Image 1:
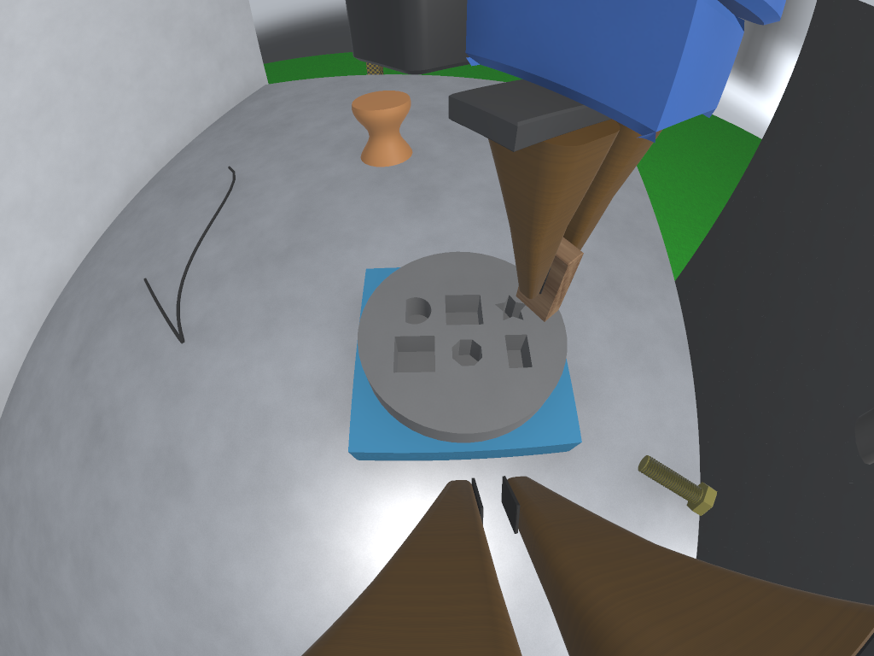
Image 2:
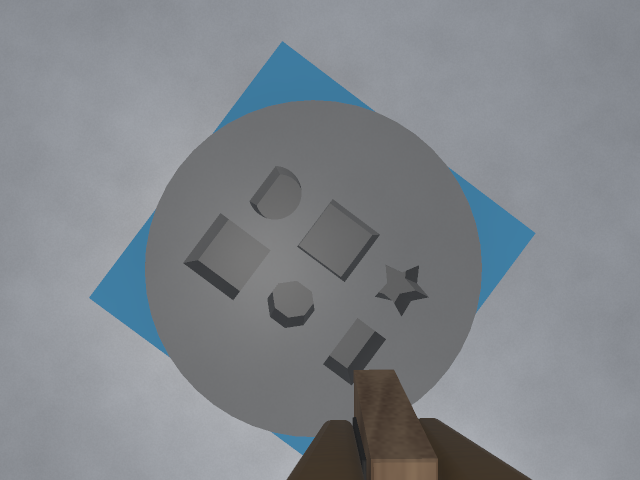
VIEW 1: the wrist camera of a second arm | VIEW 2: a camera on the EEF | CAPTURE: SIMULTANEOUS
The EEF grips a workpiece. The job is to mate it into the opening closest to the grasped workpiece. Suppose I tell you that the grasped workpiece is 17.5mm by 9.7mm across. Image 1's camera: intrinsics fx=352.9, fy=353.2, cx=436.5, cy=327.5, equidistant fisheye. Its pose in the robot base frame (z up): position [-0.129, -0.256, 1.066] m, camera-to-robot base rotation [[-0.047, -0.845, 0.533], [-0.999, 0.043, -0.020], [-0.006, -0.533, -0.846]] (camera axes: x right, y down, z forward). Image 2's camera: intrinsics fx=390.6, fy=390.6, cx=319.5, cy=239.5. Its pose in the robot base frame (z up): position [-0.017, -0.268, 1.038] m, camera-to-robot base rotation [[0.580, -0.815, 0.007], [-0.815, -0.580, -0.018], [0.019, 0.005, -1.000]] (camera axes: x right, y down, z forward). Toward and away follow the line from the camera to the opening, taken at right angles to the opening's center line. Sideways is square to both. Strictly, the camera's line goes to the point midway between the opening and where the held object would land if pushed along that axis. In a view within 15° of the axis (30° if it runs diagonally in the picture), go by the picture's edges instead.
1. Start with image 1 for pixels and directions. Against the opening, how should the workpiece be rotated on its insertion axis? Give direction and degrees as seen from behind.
Clockwise 38°
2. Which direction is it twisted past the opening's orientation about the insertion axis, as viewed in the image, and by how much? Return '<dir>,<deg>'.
counterclockwise,38
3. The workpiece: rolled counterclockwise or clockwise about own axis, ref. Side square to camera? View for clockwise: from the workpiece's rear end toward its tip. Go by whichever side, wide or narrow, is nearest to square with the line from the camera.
clockwise
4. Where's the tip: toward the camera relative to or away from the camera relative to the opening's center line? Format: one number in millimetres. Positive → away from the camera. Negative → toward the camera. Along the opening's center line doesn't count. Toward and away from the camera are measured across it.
0
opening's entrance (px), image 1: [518, 350]
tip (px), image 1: [537, 303]
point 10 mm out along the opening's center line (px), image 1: [522, 341]
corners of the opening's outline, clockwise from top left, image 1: [504, 335], [526, 334], [532, 367], [509, 368]
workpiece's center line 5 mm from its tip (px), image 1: [539, 297]
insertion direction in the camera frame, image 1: [0.01, 0.53, 0.85]
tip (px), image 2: [373, 404]
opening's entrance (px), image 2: [354, 351]
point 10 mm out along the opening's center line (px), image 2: [357, 360]
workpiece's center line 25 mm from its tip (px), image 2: [390, 466]
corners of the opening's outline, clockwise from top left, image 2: [357, 317], [386, 339], [351, 385], [322, 364]
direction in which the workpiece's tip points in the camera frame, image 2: [0.02, -0.02, 1.00]
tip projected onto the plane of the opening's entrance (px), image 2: [354, 352]
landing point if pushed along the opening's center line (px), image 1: [518, 351]
